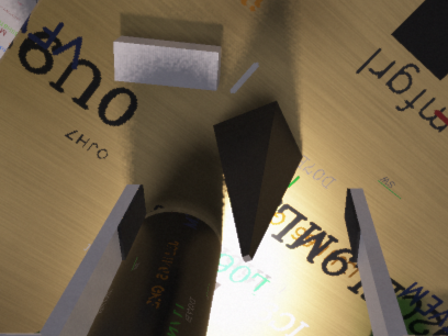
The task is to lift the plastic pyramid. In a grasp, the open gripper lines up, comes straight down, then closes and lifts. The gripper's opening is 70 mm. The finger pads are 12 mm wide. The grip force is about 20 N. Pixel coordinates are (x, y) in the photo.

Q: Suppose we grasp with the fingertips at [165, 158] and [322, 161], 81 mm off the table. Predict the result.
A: The fingers miss it, and close on air.
